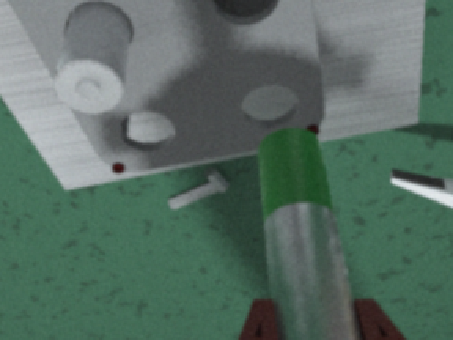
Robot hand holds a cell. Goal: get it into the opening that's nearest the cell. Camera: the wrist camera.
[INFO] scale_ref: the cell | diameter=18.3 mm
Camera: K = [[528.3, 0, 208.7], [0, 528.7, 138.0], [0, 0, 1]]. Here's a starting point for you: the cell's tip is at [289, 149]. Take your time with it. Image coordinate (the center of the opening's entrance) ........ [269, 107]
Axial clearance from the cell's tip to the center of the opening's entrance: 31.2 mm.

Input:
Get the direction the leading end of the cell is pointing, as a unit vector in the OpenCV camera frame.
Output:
[0.00, -0.71, 0.70]

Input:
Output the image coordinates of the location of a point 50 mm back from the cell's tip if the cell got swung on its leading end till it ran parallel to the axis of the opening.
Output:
[320, 309]

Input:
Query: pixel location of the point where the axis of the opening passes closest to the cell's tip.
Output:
[281, 175]

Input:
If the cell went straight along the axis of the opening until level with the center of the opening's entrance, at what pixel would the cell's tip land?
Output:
[275, 81]

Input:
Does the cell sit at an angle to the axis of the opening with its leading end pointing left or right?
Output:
right

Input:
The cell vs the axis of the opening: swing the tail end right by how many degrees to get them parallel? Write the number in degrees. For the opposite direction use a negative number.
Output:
2.1

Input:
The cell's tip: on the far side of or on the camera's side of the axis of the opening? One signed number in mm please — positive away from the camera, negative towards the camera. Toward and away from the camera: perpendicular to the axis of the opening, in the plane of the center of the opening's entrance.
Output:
-11
